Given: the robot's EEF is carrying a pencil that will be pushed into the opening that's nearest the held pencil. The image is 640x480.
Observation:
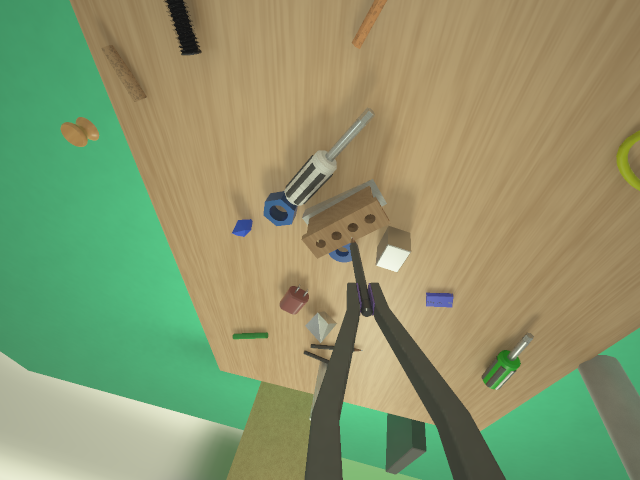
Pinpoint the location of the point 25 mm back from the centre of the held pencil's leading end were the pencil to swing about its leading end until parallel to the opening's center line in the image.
(353, 254)

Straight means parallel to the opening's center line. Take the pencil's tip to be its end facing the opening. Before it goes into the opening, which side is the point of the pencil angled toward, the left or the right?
It's angled toward the left.

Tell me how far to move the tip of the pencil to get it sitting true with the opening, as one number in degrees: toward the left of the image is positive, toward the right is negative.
-3°

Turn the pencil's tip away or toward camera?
toward

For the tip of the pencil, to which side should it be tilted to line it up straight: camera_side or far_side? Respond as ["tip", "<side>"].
["tip", "camera_side"]

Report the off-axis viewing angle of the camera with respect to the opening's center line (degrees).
33°

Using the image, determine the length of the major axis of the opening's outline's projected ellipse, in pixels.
11 px

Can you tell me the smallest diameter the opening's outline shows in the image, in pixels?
9 px

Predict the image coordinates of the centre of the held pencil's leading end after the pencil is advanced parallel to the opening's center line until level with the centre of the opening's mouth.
(351, 229)

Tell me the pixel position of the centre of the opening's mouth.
(352, 227)

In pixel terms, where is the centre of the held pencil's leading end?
(352, 237)

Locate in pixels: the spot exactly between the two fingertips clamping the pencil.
(362, 288)

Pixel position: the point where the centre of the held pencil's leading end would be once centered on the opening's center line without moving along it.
(353, 234)

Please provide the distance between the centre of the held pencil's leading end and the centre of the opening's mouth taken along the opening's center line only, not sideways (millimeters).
11.4 mm

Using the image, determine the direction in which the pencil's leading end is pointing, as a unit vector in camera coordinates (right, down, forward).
[0.00, -0.50, 0.87]

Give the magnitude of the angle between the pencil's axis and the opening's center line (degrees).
5°
